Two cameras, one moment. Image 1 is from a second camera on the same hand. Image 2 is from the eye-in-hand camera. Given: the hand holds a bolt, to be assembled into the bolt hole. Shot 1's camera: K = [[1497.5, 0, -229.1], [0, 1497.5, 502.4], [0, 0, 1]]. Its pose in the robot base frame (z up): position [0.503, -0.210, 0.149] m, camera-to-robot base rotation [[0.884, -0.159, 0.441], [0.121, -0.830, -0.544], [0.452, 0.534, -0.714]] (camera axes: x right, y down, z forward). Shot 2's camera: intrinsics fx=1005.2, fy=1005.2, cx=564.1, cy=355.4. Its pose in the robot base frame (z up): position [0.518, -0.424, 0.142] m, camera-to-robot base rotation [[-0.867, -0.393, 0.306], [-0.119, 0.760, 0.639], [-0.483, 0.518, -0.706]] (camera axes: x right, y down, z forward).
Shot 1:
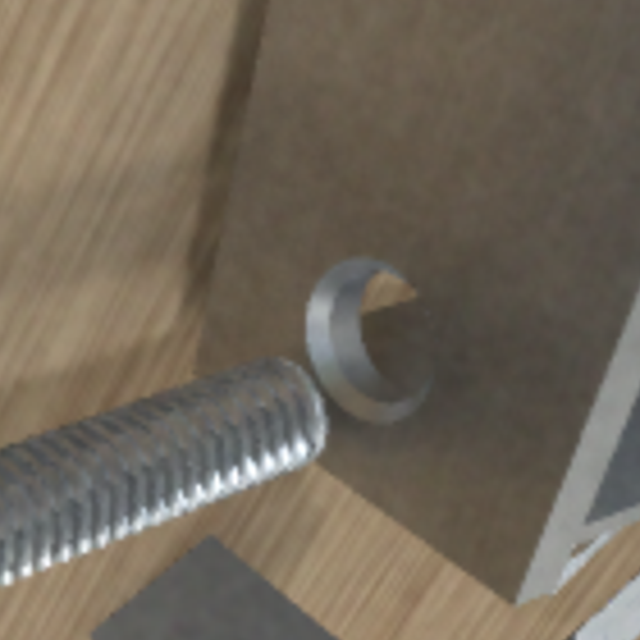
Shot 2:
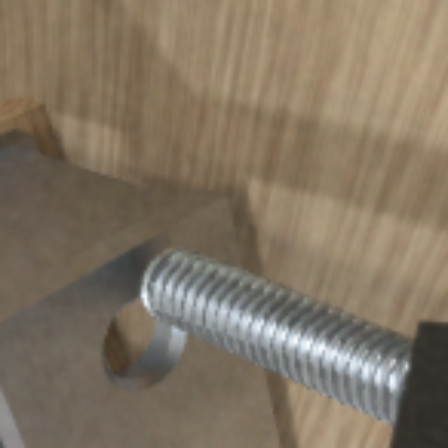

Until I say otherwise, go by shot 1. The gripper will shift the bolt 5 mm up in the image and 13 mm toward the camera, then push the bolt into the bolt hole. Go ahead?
No. Tilt the bolt's back end 2° up in the image and 2° away from the camera, pivoting on its tip. Then make that move, and push it straight in.
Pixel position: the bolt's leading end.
(282, 411)
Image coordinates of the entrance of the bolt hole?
(368, 341)
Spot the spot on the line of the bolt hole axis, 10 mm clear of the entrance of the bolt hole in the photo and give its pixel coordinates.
(307, 359)
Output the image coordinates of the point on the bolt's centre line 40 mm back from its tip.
(43, 500)
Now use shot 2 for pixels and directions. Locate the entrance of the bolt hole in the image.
(146, 342)
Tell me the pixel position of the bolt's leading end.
(172, 282)
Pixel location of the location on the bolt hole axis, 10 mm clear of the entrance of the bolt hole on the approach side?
(182, 356)
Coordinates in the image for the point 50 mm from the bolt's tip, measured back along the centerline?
(365, 365)
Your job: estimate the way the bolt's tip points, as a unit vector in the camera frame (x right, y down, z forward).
[-0.85, -0.32, 0.42]
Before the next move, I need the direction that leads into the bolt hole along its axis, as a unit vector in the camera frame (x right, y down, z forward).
[-0.88, -0.29, 0.38]
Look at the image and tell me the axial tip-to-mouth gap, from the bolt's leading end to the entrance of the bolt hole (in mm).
5 mm
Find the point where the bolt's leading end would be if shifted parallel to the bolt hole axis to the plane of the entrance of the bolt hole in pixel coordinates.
(154, 276)
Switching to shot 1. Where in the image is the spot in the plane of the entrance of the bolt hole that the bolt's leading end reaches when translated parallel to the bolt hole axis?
(312, 402)
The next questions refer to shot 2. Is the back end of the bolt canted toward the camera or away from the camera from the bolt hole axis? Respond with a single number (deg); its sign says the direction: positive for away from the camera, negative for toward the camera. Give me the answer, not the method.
-2
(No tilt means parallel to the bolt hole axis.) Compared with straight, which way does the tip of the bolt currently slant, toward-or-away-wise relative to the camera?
Away from the camera
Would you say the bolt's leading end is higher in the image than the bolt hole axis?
Yes
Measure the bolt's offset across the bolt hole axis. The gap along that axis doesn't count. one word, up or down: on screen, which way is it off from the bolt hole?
up
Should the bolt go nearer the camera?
No
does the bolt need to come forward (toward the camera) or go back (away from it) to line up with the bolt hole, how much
back, 5 mm
